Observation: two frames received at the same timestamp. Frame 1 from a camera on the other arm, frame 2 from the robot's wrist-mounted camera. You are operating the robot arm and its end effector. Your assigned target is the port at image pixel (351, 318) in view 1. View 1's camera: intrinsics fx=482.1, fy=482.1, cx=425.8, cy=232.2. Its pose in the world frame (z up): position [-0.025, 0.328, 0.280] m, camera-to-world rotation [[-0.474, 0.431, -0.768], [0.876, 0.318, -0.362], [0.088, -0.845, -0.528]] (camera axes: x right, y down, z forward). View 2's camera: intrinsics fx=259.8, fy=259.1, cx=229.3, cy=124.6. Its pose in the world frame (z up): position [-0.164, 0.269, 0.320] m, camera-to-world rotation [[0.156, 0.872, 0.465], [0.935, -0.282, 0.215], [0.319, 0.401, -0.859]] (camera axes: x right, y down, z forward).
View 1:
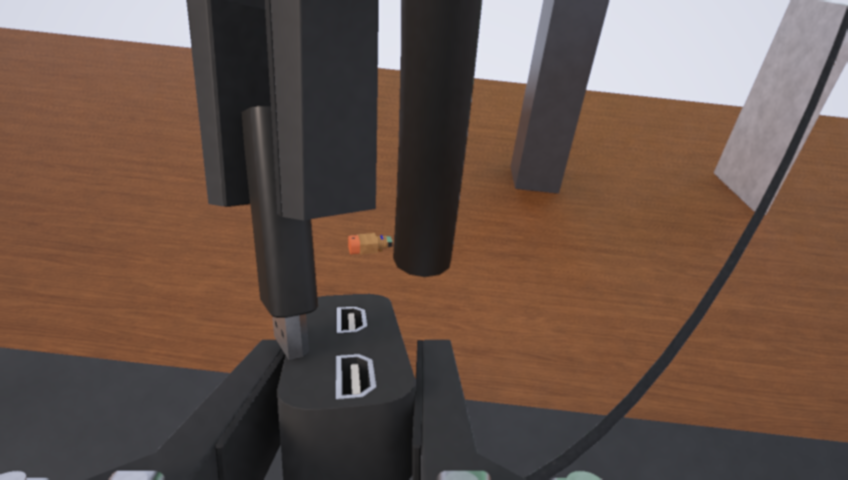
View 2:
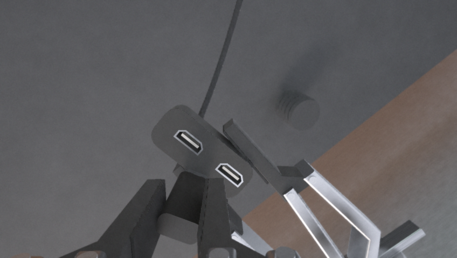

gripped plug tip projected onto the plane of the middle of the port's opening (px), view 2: (196, 175)
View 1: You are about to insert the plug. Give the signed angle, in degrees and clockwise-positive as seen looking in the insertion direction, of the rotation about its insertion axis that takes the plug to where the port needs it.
+18°
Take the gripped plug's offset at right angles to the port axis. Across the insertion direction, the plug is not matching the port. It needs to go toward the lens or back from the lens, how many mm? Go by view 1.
Back from the lens, 14.1 mm.
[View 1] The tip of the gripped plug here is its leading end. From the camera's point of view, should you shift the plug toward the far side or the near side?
The far side
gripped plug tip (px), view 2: (196, 175)
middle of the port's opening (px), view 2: (189, 141)
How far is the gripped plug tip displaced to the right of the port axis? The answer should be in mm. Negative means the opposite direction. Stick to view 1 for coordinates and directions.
-13.2
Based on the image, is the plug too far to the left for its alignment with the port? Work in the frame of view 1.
Yes
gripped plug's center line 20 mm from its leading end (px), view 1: (283, 252)
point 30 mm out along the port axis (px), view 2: (180, 160)
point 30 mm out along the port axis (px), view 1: (347, 194)
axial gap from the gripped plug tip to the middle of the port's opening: 0.4 mm
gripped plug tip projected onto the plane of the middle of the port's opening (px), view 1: (292, 348)
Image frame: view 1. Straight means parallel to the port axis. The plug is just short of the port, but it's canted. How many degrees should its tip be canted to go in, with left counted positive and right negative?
+2°
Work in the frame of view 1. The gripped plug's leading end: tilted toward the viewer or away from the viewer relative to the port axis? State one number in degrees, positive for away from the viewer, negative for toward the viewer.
-1
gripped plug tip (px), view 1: (292, 346)
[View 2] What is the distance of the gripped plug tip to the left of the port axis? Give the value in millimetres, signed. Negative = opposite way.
-9.1
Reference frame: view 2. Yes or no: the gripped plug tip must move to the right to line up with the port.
no
